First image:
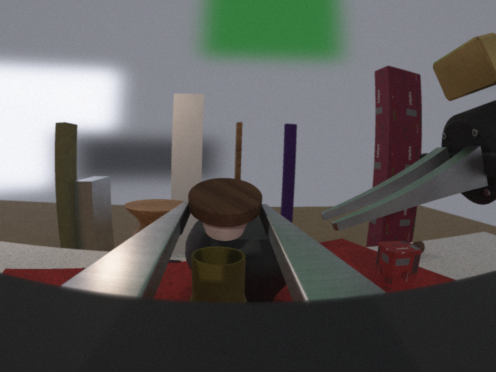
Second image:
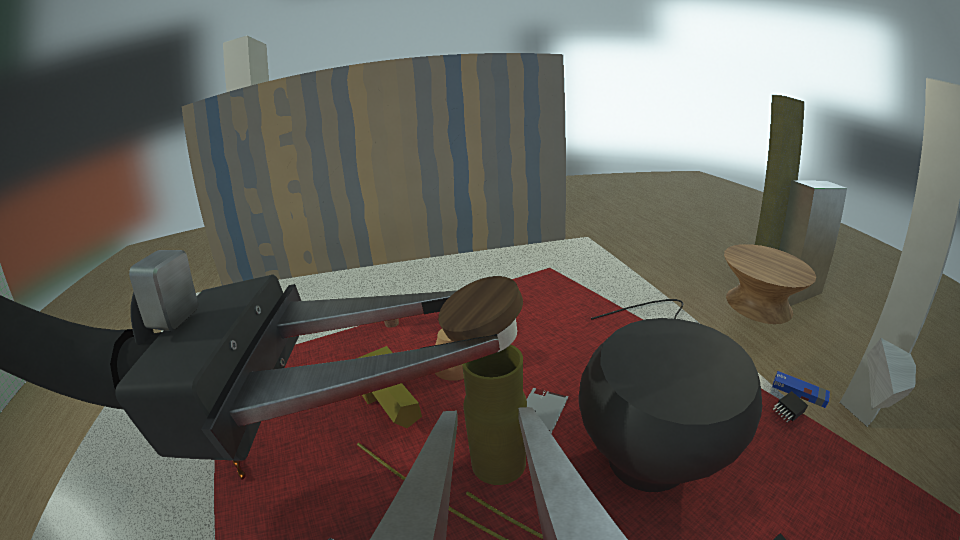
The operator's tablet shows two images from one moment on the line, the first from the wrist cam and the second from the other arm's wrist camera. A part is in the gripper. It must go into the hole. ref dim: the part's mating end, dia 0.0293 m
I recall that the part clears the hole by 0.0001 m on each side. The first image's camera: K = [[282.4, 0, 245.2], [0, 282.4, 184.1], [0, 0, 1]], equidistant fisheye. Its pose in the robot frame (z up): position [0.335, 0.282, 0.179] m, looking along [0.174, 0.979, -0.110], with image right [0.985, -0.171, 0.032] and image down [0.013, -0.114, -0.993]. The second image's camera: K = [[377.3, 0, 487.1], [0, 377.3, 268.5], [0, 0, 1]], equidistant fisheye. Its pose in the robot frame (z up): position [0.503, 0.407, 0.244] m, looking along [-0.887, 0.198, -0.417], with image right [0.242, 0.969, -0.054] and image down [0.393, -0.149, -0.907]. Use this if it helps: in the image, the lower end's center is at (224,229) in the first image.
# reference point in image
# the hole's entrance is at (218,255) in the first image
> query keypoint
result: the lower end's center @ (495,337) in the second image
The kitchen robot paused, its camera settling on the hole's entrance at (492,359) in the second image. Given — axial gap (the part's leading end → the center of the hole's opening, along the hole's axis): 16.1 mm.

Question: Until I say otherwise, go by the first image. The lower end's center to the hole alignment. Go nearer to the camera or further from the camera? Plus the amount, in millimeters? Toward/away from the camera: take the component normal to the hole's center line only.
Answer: nearer, 1.9 mm
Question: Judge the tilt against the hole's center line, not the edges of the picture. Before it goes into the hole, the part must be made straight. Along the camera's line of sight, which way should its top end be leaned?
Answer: Away from the camera
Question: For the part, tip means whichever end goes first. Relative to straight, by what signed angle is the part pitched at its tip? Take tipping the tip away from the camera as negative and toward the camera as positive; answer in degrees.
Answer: -20°
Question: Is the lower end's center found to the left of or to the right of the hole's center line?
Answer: right
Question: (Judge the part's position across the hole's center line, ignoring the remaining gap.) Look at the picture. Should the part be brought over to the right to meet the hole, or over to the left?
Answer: left
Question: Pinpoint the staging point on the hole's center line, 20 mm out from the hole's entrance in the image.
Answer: (218,223)
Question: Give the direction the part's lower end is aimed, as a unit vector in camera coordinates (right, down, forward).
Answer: [-0.06, 0.89, 0.44]
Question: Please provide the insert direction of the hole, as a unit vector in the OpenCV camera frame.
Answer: [-0.03, 0.99, 0.11]
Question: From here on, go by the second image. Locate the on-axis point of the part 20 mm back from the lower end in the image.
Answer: (479,307)
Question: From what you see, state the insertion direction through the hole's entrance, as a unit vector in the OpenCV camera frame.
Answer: [0.05, 0.91, 0.42]
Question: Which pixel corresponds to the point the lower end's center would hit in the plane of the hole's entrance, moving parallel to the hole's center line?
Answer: (497,362)
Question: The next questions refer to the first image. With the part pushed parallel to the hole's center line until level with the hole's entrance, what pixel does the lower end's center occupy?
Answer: (224,254)
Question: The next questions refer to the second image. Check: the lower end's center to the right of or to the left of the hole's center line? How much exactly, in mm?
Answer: right, 2.3 mm
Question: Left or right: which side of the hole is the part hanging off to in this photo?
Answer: right
